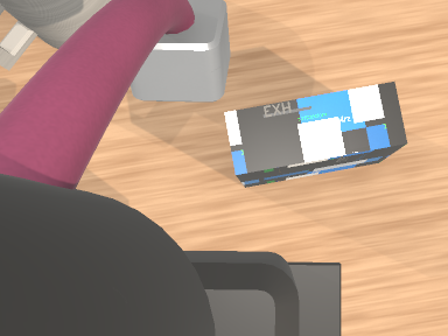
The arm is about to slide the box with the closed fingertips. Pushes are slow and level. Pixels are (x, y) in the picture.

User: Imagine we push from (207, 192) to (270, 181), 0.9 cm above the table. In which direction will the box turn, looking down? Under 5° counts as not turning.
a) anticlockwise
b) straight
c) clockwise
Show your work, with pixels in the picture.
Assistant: In the picture, it goes mostly right.
The center of mass is at (311, 140). Projected to the push's height, it's at (308, 148).
The push's line passes below the center of mass.
Pushing right, below the center of mass, turns it counterclockwise.
Answer: a
